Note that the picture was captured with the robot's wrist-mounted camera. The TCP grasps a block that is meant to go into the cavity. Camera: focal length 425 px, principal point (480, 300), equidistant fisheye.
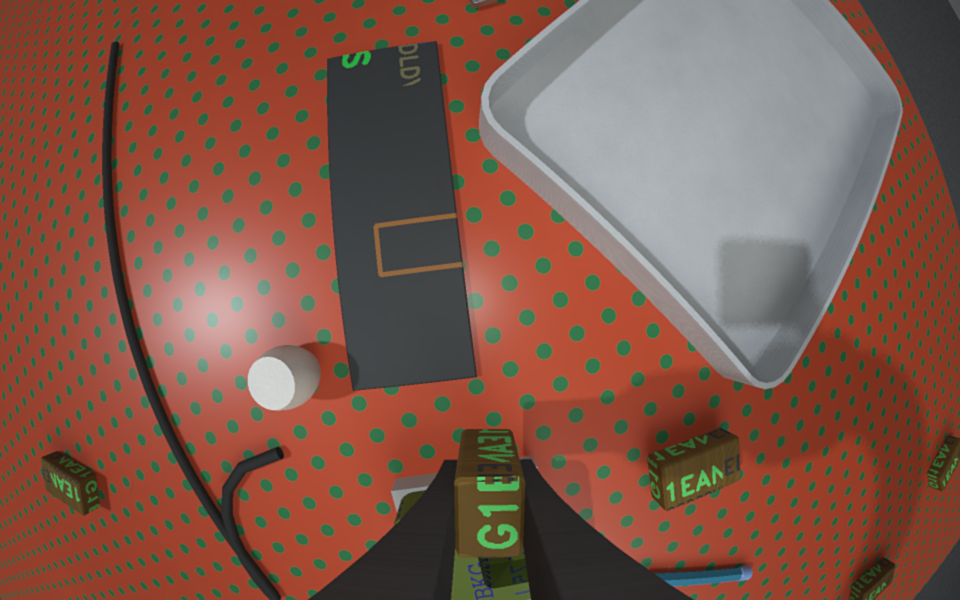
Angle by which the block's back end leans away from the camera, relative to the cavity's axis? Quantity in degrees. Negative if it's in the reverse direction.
0

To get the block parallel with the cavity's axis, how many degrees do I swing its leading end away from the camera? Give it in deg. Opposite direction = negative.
0

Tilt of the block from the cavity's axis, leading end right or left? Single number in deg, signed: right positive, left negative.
2

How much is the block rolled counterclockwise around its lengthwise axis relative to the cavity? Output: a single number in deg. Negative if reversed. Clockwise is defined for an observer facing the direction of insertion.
-10

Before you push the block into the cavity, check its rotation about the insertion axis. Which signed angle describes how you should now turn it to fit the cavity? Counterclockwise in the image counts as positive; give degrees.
+10°

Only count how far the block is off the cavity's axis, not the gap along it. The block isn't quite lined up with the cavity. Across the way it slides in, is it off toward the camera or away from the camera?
toward

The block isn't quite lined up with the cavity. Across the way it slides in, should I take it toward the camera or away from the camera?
away

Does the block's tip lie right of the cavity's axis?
no

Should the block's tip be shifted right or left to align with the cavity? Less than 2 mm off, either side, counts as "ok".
ok
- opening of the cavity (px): (507, 558)
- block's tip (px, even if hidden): (487, 461)
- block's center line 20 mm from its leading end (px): (488, 487)
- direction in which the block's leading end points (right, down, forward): [0.00, 0.00, 1.00]
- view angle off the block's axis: 22 deg
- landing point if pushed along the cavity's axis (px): (486, 461)
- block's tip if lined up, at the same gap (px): (507, 558)
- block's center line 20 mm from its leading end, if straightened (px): (491, 486)
